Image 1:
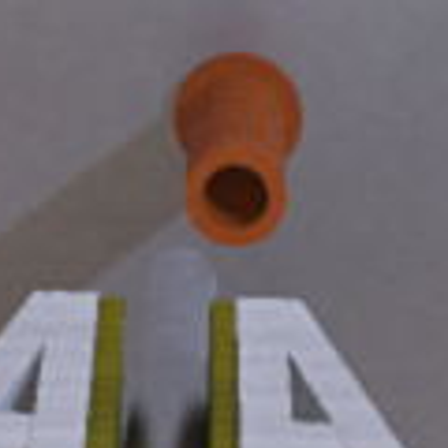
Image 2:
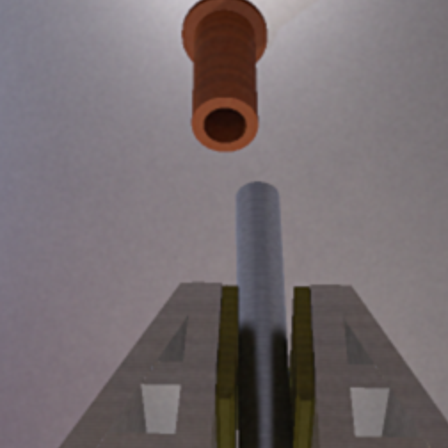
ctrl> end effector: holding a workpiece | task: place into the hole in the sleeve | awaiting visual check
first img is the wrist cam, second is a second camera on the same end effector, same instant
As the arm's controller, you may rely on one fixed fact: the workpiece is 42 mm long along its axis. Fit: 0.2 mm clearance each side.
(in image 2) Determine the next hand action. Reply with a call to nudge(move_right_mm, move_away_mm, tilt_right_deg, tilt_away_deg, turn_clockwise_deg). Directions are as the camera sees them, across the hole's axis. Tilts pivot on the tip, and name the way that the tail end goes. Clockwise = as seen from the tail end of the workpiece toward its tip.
nudge(-4.4, 1.0, 0, 0, 0)
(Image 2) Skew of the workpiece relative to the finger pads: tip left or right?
left
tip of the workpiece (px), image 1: (181, 280)
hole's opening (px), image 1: (235, 197)
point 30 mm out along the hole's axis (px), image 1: (230, 344)
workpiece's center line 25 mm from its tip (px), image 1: (167, 429)
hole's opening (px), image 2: (225, 125)
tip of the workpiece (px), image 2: (257, 198)
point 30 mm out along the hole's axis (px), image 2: (225, 278)
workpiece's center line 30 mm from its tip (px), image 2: (263, 379)
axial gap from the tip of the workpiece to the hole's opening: 16.5 mm
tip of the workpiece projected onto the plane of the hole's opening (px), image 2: (254, 119)
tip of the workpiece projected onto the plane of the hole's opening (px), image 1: (189, 205)
